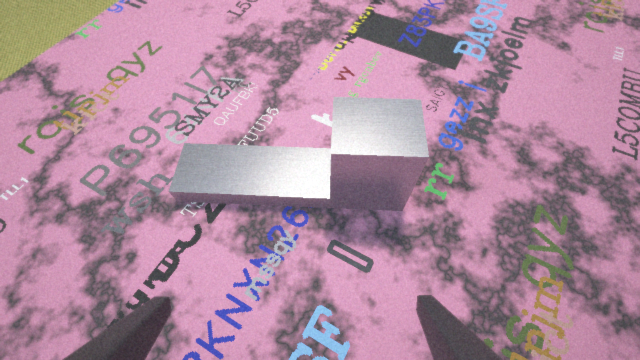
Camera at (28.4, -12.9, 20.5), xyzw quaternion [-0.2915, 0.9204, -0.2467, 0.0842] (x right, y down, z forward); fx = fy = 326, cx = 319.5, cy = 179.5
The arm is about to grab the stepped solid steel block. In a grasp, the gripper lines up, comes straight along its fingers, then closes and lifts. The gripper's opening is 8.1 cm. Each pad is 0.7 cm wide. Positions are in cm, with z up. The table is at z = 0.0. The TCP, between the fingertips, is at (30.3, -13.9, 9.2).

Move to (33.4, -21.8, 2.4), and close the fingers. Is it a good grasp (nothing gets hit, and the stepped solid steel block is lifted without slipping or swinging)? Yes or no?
No

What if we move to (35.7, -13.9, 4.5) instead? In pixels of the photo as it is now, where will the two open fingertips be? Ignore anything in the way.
(136, 256) and (297, 255)

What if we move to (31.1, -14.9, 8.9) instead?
(182, 267) and (409, 266)

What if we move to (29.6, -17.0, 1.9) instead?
(275, 287) and (421, 286)

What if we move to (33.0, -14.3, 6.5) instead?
(161, 269) and (349, 268)
